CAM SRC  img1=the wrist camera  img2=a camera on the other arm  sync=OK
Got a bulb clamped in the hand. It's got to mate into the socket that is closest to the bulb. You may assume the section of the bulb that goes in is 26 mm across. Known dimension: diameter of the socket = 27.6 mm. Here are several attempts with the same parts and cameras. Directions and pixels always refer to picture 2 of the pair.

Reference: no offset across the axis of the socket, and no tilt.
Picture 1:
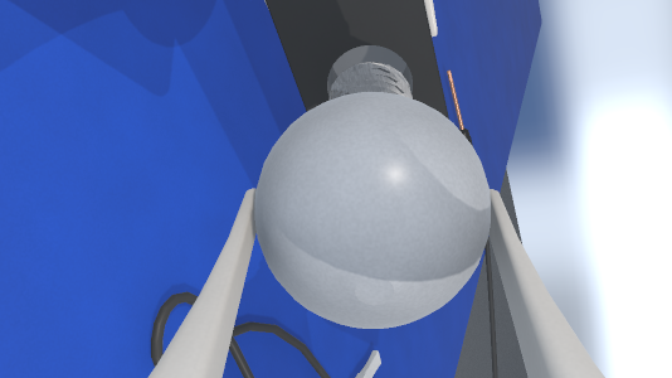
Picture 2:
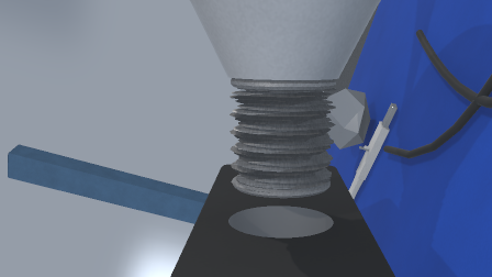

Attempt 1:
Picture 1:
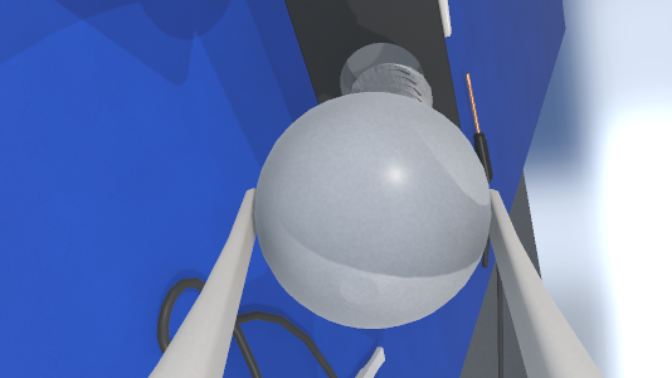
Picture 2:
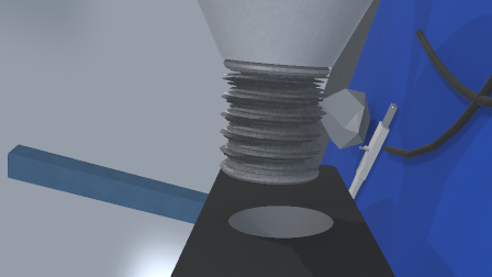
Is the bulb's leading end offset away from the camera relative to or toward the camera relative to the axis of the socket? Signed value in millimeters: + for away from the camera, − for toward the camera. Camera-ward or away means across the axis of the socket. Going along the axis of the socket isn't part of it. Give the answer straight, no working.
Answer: 1

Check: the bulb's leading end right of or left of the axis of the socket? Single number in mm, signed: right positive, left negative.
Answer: -3
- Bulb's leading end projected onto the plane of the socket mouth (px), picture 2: [269, 219]
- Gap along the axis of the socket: 13 mm
